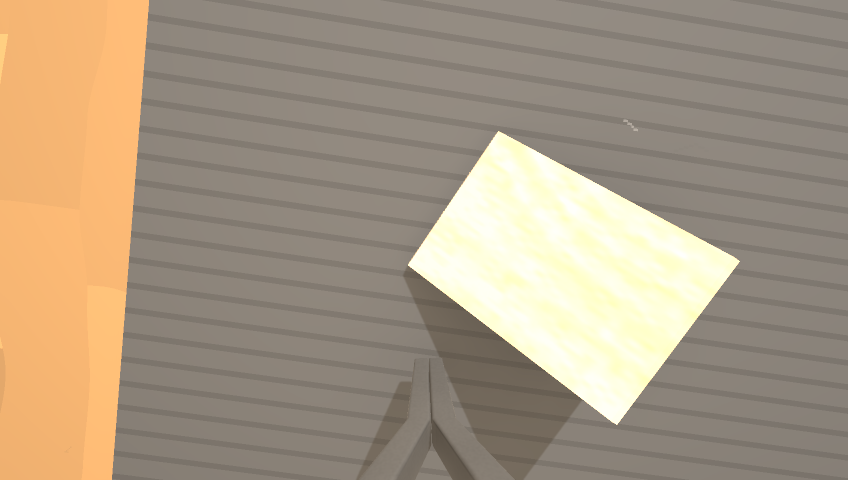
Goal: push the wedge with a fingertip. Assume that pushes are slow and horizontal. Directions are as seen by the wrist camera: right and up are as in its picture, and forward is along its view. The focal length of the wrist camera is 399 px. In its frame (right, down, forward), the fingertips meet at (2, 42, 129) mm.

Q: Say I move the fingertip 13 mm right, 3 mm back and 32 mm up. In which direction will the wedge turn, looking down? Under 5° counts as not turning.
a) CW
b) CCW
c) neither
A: a

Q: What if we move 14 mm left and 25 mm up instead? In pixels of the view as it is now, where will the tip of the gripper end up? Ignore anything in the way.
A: (386, 294)

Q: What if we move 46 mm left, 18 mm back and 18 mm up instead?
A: (265, 327)

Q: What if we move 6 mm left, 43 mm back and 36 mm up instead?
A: (404, 269)
